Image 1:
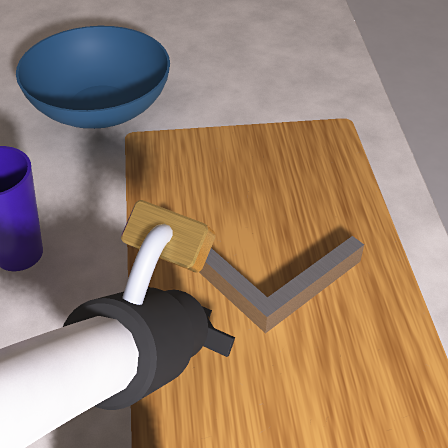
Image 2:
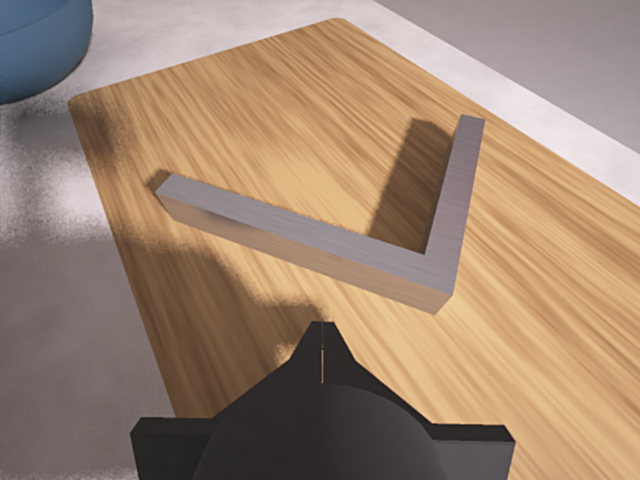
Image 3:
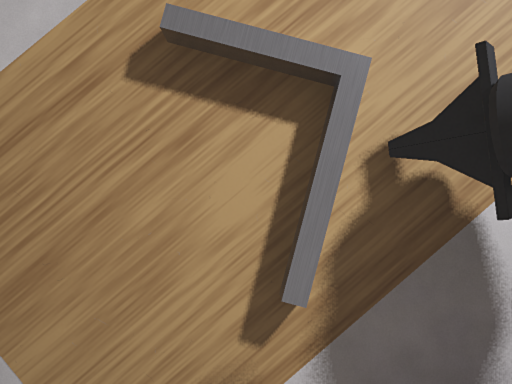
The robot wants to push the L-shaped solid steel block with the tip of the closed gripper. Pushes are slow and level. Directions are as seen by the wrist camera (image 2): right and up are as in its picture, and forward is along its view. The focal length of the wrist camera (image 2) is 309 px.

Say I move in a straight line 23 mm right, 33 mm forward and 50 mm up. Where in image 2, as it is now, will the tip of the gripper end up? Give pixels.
(364, 221)

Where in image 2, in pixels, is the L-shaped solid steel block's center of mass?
(366, 218)

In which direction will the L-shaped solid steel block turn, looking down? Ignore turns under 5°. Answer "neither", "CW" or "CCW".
neither

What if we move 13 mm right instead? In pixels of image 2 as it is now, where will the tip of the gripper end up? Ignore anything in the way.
(350, 328)
